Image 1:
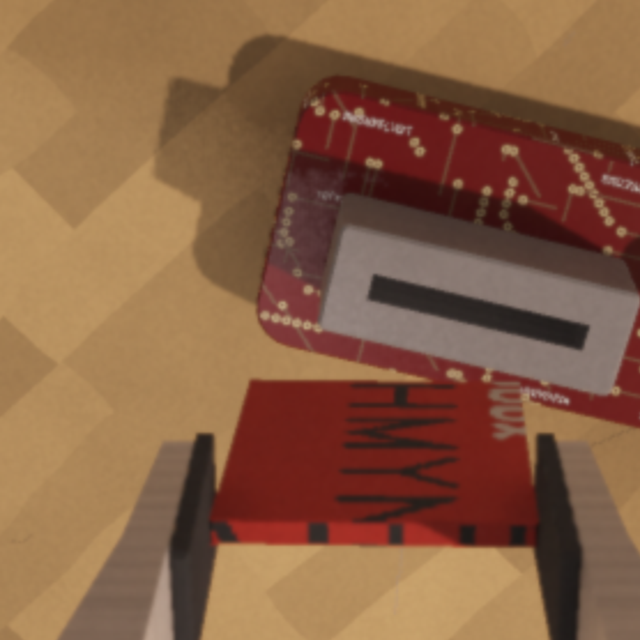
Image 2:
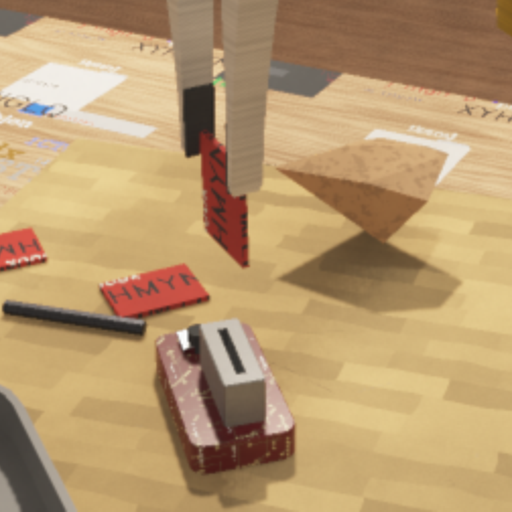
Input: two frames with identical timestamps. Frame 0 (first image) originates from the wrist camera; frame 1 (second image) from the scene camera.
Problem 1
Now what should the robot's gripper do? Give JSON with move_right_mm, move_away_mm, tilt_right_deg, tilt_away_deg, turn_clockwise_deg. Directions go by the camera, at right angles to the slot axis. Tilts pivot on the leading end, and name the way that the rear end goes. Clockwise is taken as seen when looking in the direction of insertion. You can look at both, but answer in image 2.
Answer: {"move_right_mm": 0.7, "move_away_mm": 12.4, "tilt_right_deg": 1, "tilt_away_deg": 2, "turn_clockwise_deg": 14}

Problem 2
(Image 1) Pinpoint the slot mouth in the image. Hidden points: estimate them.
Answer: (478, 312)

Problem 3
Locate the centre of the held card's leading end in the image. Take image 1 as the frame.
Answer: (384, 390)

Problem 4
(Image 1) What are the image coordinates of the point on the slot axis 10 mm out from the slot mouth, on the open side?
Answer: (483, 342)

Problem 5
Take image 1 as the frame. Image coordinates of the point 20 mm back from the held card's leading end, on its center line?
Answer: (378, 473)

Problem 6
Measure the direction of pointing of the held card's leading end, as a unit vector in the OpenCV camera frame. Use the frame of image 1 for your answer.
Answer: [0.03, -0.40, 0.92]

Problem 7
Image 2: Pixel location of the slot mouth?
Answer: (231, 350)

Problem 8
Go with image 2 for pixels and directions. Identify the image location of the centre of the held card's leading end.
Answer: (226, 248)

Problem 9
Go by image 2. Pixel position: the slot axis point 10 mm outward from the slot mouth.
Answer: (230, 321)

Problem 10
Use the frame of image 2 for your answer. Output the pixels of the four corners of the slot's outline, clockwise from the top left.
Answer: (217, 329), (227, 327), (246, 372), (236, 374)

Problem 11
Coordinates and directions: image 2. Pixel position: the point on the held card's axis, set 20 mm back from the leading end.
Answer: (223, 186)

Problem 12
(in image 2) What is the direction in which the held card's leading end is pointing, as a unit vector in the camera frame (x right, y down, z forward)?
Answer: [0.01, 0.94, 0.33]

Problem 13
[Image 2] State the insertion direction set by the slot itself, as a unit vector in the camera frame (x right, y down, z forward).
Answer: [0.00, 0.96, 0.29]

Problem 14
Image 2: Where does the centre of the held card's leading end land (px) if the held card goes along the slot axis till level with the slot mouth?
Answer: (229, 374)

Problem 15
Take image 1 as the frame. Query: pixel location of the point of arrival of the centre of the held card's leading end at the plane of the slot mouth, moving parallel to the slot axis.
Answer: (382, 259)

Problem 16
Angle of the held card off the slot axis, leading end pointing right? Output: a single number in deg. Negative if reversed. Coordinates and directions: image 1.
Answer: 2

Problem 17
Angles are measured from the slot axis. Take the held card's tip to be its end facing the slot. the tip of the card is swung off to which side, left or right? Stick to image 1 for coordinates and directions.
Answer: right
